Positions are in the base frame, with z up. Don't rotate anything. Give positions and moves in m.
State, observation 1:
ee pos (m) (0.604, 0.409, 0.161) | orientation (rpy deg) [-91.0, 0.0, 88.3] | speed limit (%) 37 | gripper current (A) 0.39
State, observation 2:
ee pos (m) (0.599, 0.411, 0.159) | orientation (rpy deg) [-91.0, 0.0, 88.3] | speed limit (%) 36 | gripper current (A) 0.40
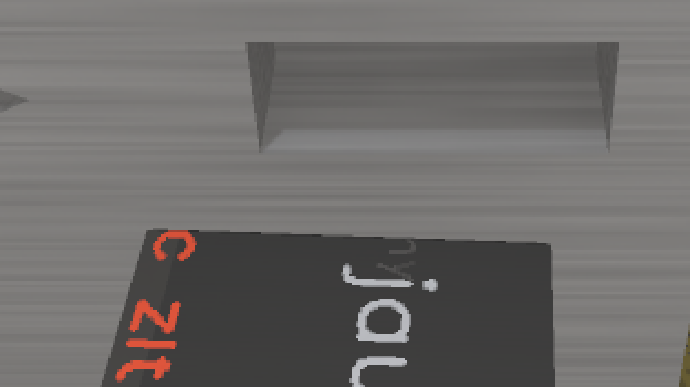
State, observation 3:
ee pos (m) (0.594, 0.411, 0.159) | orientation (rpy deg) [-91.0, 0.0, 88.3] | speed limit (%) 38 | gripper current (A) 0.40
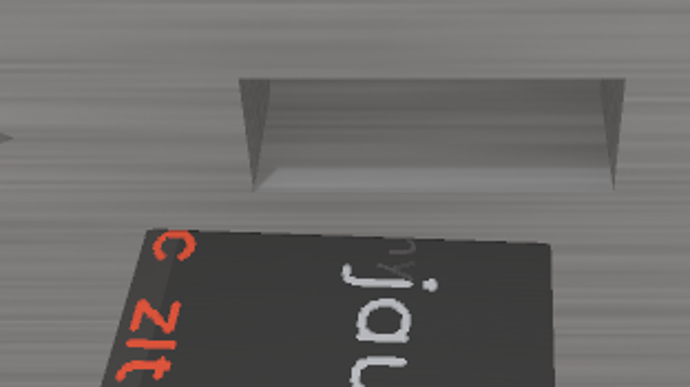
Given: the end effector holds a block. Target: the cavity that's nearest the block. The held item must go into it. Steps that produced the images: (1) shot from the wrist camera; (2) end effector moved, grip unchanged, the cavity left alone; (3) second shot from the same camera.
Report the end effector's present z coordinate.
0.159 m
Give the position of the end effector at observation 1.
(0.604, 0.409, 0.161)
